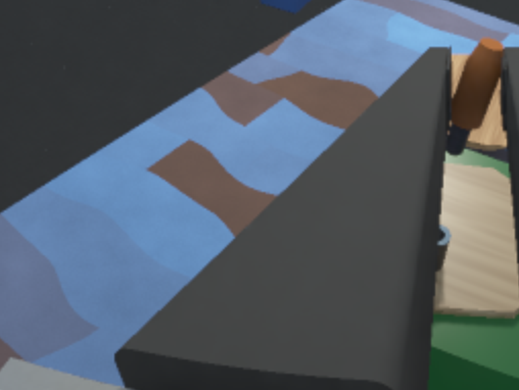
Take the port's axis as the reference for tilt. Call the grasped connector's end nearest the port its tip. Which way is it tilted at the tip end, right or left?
left
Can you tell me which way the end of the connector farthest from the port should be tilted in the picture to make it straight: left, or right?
Left
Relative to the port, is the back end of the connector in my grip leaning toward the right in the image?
Yes
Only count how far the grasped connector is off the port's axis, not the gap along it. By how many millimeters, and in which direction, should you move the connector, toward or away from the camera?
5.8 mm toward the camera
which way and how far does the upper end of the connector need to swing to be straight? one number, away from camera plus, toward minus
-3°
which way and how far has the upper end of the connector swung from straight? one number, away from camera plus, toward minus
+3°
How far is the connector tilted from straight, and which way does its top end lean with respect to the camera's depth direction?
3 degrees, top end away from the camera
